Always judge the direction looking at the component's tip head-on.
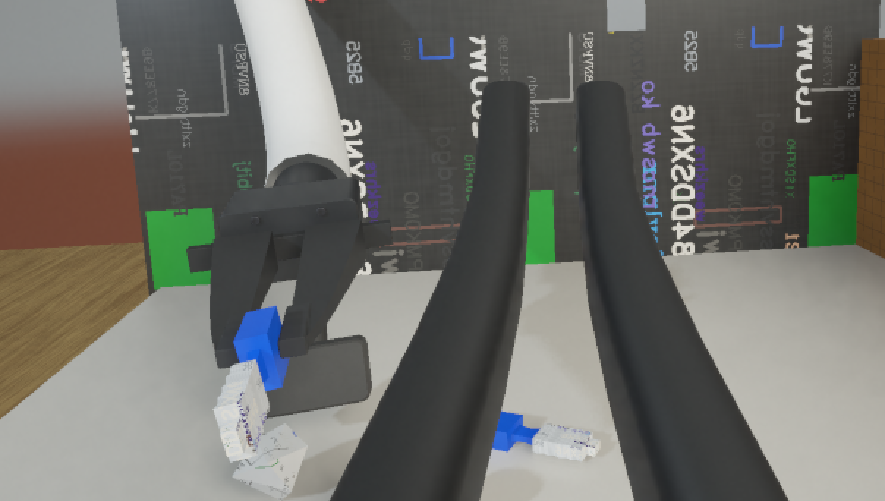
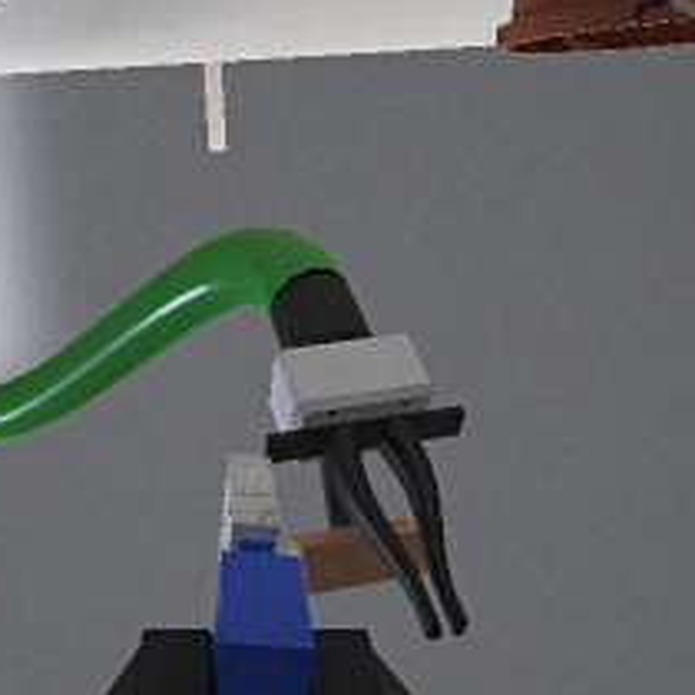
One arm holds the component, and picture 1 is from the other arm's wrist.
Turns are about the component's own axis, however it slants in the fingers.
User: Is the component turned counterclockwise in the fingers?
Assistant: Yes
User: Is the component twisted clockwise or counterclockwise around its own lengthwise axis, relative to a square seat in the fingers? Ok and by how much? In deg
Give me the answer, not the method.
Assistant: Counterclockwise, 6°
